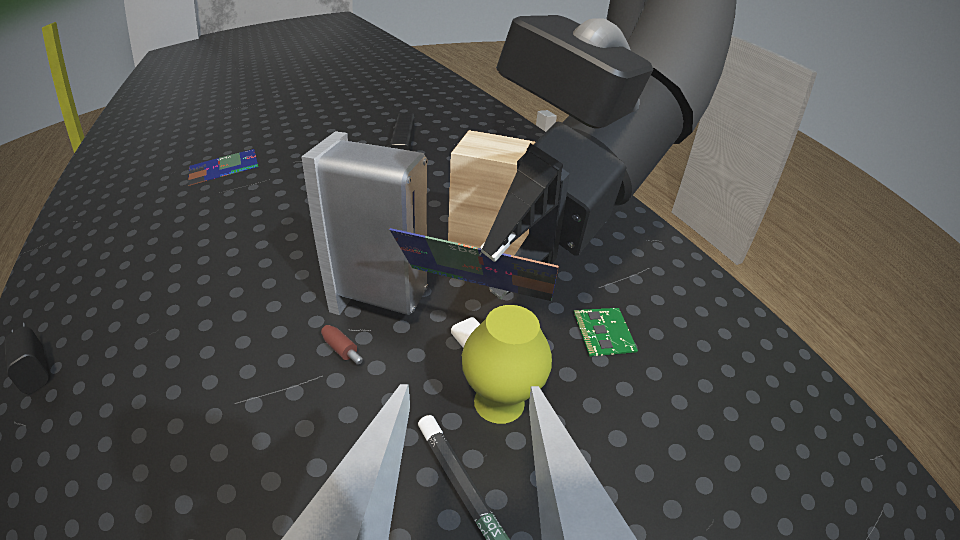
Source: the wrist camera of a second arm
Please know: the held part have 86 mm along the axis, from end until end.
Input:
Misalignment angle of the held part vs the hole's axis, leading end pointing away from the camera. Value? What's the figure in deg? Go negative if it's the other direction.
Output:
0
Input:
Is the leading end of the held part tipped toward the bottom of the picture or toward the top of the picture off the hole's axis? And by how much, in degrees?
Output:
0°
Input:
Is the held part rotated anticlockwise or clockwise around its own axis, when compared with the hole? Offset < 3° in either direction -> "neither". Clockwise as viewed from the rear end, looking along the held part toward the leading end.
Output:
Anticlockwise
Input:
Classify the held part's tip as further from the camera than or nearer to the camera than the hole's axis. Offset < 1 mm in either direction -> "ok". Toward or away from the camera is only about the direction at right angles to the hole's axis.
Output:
Nearer
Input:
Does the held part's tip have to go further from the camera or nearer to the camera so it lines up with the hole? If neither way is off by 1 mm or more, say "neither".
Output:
Further
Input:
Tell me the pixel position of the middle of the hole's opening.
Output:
(414, 231)
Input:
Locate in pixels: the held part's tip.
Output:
(401, 249)
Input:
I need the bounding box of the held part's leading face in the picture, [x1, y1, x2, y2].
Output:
[389, 229, 411, 267]
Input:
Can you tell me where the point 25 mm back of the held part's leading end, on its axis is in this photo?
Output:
(444, 259)
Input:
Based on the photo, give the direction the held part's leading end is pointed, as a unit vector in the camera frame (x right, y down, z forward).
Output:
[-0.96, -0.22, 0.17]
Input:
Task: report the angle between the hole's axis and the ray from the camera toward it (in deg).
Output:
71°
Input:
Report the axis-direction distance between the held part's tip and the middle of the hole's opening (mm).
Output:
1.2 mm
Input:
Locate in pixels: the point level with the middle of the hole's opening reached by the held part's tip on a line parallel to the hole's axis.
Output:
(399, 249)
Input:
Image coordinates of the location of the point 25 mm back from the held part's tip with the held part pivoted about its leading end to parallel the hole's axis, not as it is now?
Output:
(444, 260)
